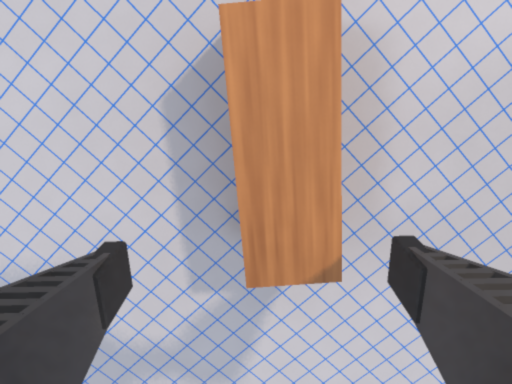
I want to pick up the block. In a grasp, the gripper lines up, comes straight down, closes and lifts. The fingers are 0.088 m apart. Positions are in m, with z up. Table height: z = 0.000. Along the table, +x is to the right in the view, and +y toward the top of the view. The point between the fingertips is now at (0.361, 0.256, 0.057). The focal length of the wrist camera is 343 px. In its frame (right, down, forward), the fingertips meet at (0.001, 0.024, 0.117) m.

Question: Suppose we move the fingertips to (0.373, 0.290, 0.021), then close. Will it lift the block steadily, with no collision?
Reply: Yes.

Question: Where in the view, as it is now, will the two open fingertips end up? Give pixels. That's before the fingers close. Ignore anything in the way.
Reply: (180, 148) and (395, 144)
